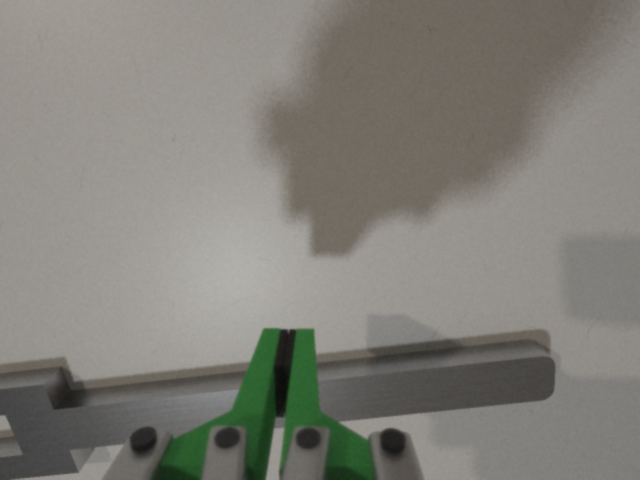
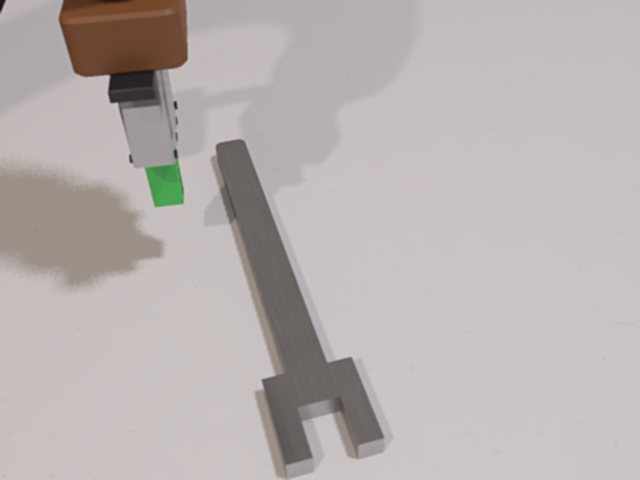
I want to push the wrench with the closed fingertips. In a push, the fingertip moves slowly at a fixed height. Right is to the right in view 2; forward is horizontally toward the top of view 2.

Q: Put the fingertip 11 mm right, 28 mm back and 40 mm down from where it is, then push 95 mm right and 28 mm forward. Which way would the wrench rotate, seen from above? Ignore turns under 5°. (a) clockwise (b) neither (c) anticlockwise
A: a
